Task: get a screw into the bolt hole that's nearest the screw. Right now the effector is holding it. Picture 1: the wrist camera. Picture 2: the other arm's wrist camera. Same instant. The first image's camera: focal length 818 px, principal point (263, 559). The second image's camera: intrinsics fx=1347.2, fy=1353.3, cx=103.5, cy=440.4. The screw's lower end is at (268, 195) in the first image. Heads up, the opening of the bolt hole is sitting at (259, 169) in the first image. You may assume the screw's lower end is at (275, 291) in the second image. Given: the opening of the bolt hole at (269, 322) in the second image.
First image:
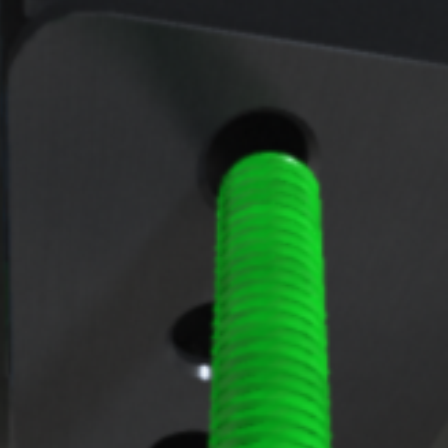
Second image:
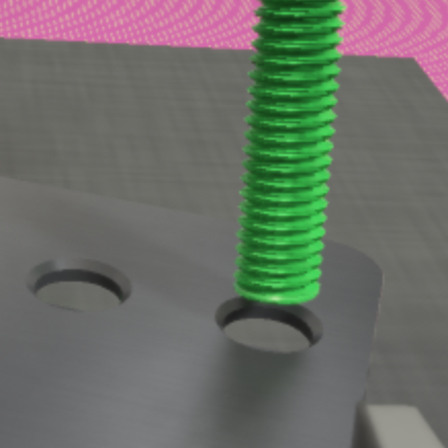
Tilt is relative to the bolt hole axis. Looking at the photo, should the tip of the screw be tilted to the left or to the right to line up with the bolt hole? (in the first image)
To the left.

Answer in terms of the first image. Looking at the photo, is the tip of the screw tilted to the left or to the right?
To the right.
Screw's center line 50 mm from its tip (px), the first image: (269, 398)
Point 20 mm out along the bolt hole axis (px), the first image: (280, 233)
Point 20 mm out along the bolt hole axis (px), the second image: (283, 246)
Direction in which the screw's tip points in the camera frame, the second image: [-0.03, 0.91, 0.41]
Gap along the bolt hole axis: 8.5 mm
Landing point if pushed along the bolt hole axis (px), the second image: (269, 323)
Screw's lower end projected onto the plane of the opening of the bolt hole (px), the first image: (260, 169)

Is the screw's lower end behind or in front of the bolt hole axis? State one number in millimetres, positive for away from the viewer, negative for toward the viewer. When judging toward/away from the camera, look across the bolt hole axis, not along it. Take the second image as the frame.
-0.2
